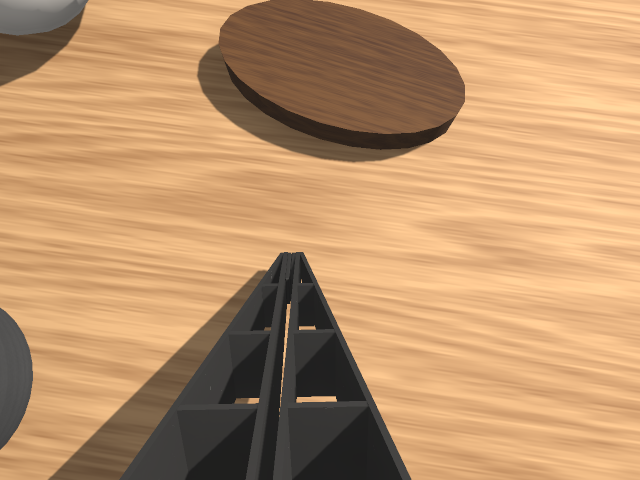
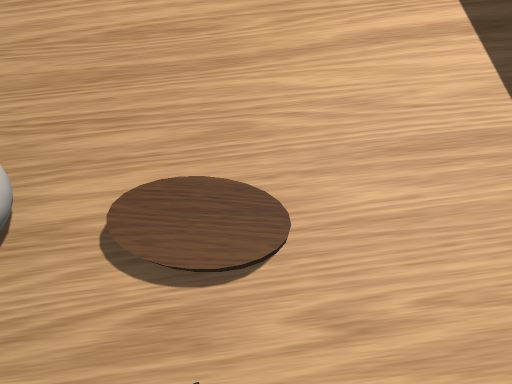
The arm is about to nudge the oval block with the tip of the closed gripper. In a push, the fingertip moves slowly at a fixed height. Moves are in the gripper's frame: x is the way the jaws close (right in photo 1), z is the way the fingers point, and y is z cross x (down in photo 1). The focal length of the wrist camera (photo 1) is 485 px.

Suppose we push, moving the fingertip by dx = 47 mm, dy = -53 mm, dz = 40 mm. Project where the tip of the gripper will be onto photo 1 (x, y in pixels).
(405, 101)

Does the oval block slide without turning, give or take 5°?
No.
